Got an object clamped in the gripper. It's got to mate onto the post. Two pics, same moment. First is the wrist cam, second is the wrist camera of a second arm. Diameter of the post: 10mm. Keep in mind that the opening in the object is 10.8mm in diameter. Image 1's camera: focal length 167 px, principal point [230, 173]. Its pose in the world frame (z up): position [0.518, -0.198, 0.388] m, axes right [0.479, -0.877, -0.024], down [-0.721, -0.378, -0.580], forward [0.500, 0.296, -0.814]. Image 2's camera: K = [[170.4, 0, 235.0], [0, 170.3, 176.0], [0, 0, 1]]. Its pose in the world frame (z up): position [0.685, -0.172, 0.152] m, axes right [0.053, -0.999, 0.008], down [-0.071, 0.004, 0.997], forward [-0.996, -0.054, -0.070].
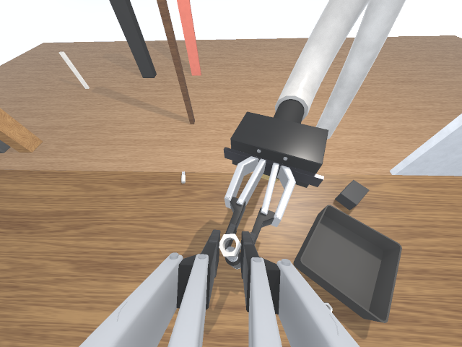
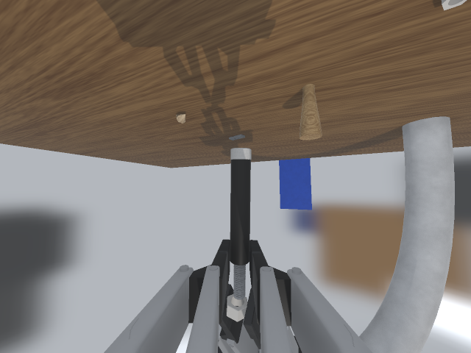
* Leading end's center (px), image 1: [231, 246]
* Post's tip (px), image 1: [230, 252]
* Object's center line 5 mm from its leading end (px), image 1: [230, 245]
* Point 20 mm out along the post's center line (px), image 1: [228, 249]
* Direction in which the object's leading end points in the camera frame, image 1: [0.17, 0.51, 0.84]
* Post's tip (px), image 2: [239, 295]
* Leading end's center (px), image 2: [237, 301]
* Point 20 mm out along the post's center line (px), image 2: [239, 319]
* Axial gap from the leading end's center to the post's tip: 1 mm
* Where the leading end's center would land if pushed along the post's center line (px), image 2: [237, 299]
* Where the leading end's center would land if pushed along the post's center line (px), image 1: [231, 246]
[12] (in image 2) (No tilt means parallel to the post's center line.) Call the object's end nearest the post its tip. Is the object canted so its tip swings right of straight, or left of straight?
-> Right
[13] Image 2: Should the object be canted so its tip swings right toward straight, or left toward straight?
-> Left
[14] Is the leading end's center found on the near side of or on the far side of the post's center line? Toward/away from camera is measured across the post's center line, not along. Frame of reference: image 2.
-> Near side
